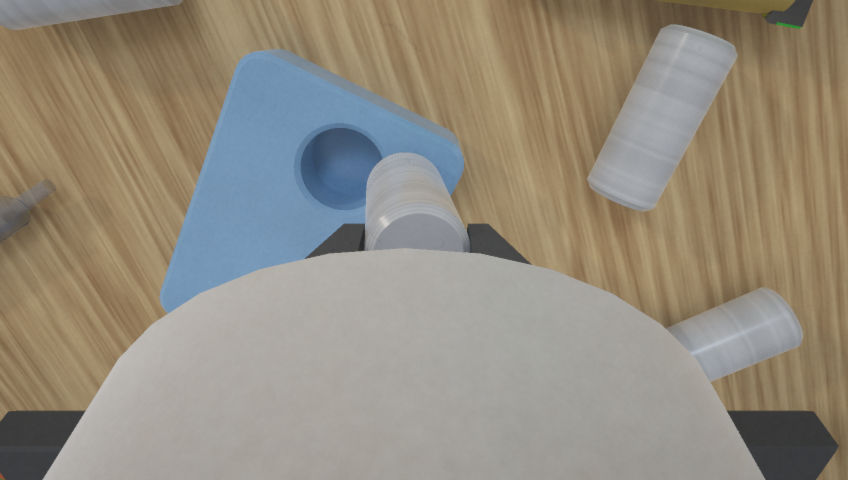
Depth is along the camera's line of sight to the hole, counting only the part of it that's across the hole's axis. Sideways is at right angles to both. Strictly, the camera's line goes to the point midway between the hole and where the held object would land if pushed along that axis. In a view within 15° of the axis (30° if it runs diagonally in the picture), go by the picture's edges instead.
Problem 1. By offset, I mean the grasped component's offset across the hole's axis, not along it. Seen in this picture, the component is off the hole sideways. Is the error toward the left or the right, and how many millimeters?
Toward the right, 18.0 mm
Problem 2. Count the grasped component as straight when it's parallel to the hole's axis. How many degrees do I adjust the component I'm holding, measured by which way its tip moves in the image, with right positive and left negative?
5°
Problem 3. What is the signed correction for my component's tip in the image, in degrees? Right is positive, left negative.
5°
